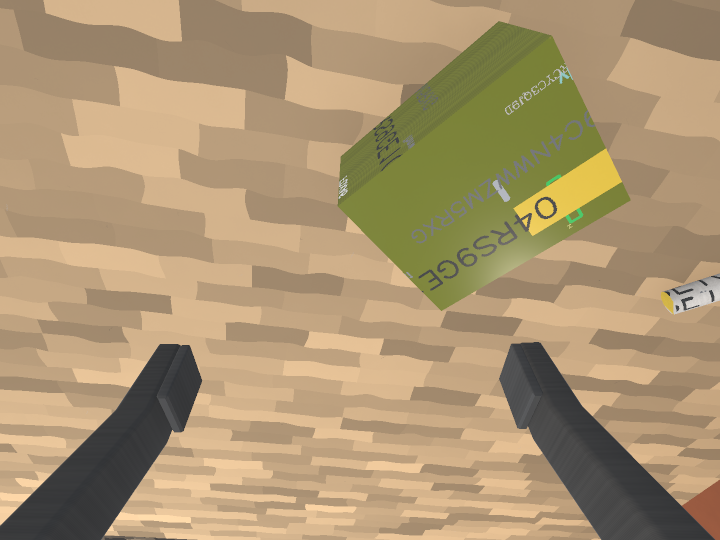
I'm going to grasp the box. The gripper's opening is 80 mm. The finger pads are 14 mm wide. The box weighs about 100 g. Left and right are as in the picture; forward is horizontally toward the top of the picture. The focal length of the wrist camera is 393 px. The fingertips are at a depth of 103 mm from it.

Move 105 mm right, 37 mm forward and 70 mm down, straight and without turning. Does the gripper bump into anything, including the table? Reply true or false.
false

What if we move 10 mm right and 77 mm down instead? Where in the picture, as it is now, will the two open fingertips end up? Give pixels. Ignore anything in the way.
(278, 217) and (469, 217)

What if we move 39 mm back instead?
(227, 445) and (477, 442)

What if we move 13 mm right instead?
(245, 362) and (551, 360)
